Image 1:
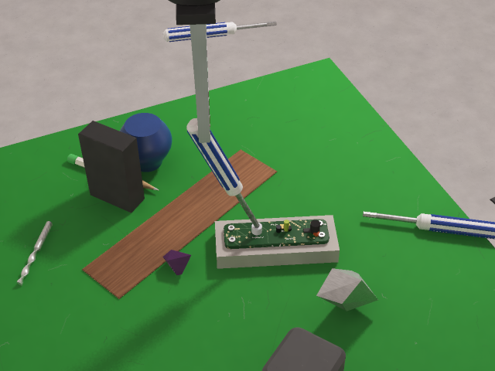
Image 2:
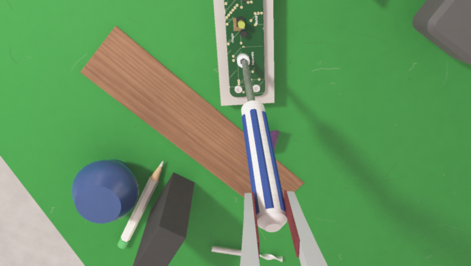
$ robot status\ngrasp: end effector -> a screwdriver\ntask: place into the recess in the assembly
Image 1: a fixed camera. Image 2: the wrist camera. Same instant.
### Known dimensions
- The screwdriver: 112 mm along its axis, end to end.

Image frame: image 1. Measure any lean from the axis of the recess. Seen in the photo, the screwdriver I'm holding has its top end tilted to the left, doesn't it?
Yes
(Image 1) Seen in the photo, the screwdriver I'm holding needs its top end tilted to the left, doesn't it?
No
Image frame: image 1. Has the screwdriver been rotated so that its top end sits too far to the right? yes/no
no
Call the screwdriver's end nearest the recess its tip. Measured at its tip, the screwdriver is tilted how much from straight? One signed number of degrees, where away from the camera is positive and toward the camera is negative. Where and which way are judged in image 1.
+4°
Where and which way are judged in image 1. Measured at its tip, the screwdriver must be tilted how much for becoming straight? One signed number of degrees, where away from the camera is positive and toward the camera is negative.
-4°
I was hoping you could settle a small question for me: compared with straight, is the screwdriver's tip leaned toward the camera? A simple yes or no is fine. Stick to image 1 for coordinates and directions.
No
